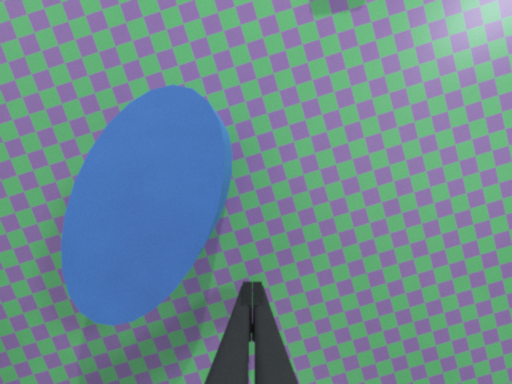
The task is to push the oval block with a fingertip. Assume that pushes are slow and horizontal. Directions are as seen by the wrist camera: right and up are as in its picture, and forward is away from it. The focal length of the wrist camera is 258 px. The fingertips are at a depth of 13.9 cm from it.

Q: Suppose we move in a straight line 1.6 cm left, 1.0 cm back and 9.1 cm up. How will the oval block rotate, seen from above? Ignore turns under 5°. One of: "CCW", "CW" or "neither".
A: CCW

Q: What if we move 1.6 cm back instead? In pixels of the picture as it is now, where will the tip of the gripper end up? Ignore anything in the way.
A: [251, 311]

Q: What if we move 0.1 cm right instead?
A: [253, 297]
